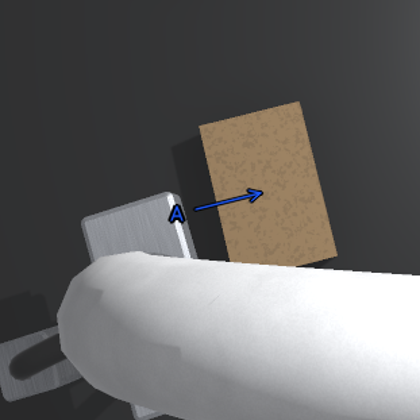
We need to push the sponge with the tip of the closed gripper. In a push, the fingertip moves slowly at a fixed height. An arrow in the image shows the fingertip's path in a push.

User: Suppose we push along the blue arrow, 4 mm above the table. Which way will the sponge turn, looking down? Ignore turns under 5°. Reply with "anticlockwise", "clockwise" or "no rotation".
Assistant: no rotation
